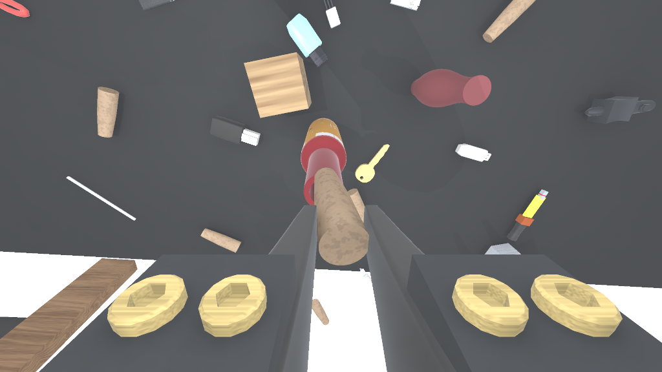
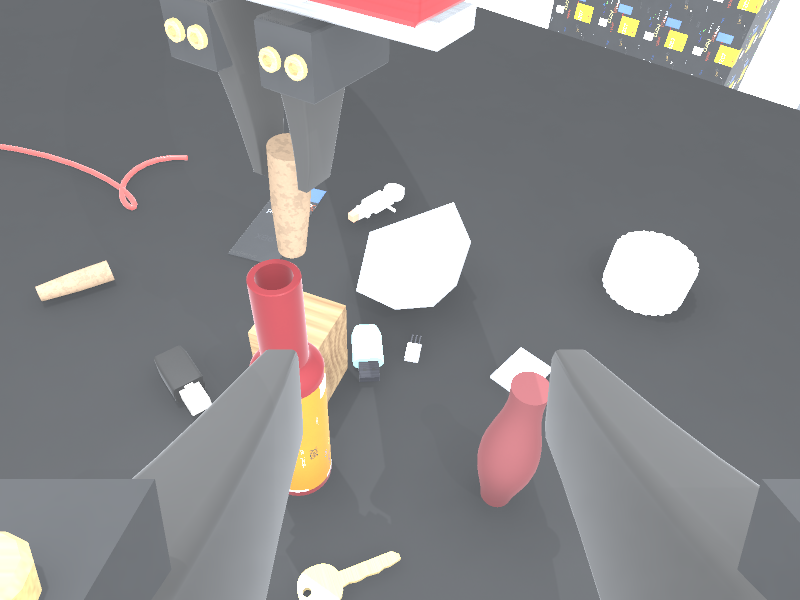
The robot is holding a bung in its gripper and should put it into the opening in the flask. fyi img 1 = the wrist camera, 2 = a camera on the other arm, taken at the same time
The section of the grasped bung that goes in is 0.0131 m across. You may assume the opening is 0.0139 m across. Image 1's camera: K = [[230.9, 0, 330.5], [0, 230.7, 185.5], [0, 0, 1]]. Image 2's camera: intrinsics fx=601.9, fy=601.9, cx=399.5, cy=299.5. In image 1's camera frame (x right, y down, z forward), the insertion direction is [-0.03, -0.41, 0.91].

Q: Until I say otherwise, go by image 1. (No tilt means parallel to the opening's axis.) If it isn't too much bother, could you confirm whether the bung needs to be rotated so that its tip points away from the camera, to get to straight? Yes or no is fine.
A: Yes
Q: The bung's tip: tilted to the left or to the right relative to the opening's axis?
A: left
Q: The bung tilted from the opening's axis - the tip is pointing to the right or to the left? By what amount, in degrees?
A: 6° left
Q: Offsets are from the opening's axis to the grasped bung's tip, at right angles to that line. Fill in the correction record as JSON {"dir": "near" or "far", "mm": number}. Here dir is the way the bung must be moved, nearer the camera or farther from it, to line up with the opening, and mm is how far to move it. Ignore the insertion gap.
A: {"dir": "far", "mm": 10.0}
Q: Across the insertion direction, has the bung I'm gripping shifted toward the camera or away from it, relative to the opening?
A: It has shifted toward the camera.
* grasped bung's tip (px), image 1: (325, 178)
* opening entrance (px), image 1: (324, 192)
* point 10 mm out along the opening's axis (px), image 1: (324, 202)
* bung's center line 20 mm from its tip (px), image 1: (332, 200)
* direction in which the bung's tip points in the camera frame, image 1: [-0.13, -0.43, 0.89]
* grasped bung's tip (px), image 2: (292, 248)
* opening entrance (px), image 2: (273, 276)
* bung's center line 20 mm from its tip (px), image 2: (290, 206)
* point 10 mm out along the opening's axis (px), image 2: (270, 255)
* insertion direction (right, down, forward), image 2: [-0.05, 0.69, 0.72]
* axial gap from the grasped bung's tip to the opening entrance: 6.7 mm
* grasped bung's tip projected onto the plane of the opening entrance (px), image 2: (293, 262)
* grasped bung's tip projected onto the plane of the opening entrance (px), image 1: (325, 172)
